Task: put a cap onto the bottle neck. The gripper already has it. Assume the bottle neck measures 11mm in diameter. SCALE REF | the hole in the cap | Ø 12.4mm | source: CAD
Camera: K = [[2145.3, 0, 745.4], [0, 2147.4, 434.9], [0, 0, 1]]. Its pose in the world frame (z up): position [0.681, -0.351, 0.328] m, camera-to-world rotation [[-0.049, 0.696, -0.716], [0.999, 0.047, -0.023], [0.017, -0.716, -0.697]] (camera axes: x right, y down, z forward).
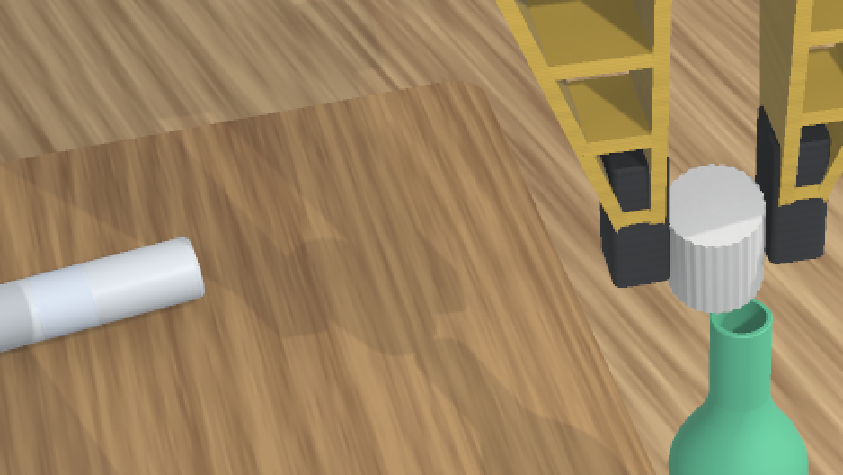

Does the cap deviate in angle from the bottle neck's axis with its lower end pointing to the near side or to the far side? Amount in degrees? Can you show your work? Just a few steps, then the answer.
If it were straight, the cap would be seen about 50° from end-on
It's seen about 34° from end-on
Its back end leans 50 - 34 = 16° to the near side, so its lower end points to the far side
Answer: Far side, 16°

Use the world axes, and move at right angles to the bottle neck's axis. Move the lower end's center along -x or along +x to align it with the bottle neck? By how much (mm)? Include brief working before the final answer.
Move right ≈ 4.6 mm, along [-0.05, 1.00, 0.00]
Move to the far side ≈ -2.6 mm, along [-1.00, -0.05, 0.00]
x: 4.6 × -0.05 + -2.6 × -1.0 = 2.4 mm
Answer: +x, 2.4 mm

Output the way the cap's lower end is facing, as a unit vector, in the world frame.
[-0.28, 0.00, -0.96]

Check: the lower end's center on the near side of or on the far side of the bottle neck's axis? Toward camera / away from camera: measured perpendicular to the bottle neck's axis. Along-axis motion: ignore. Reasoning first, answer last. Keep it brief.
Lower end at [715, 272], bottle neck at [741, 316]
Gap along the axis ≈ 7.6 mm
Pushed straight on, it lands at [715, 306]
Its miss has a component of 9.7 px to the far side
Scale that way ≈ 3.74 px/mm
Offset = 9.7 / 3.74 = 2.6 mm
Answer: Far side

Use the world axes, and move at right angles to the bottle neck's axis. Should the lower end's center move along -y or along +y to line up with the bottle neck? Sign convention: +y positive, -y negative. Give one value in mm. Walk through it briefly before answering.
Move right ≈ 4.6 mm, along [-0.05, 1.00, 0.00]
Move to the far side ≈ -2.6 mm, along [-1.00, -0.05, 0.00]
y: 4.6 × 1.0 + -2.6 × -0.05 = 4.7 mm
Answer: 4.7

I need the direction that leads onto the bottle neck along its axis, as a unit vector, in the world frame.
[0.00, 0.00, -1.00]
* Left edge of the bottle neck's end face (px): [709, 316]
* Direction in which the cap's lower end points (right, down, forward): [0.00, 0.49, 0.87]
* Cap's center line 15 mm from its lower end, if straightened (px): [716, 204]
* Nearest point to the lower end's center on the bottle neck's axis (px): [741, 283]
